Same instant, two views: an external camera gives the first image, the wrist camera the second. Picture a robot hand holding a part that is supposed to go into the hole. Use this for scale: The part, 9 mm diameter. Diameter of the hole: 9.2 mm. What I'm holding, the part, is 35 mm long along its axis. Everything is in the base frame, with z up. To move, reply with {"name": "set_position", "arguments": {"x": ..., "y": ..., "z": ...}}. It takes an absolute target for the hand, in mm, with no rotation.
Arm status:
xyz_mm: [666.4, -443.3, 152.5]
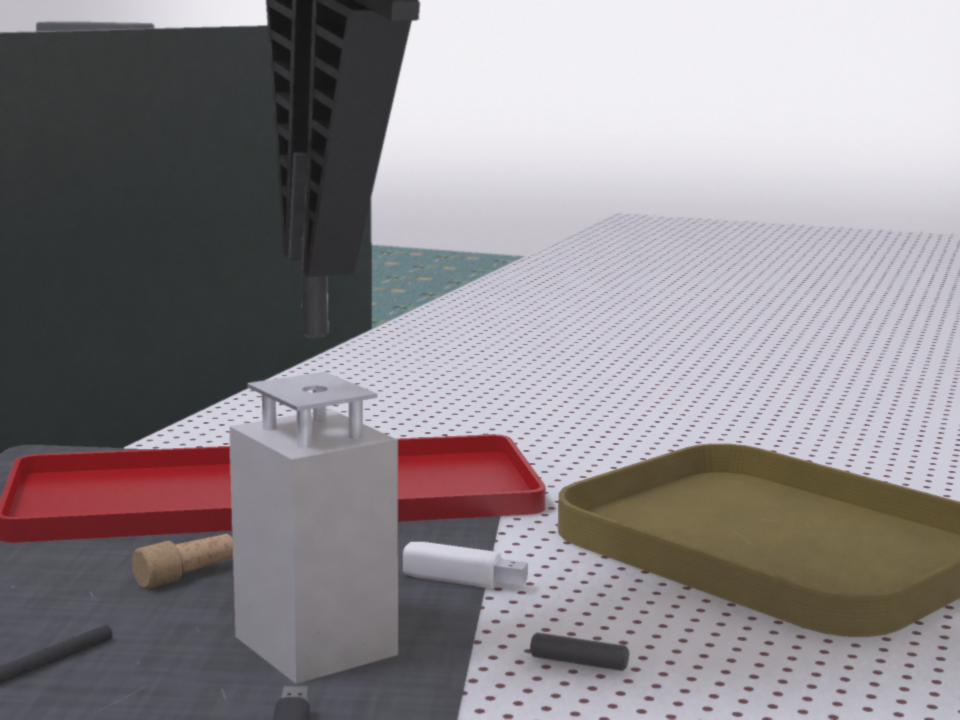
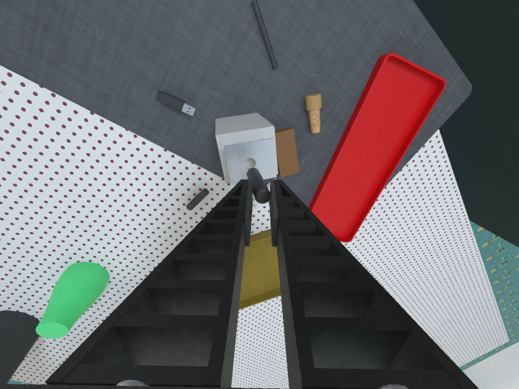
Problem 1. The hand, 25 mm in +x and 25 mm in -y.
{"name": "set_position", "arguments": {"x": 691.4, "y": -468.3, "z": 152.5}}
